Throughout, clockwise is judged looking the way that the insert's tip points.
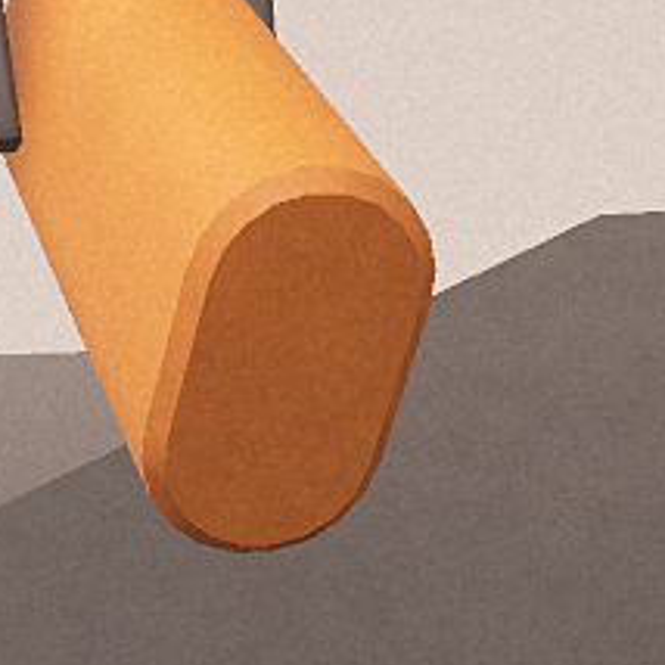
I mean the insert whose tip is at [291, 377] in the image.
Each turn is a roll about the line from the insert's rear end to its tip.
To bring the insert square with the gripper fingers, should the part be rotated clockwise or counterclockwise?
clockwise
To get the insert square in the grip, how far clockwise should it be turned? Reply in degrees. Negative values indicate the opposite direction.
18
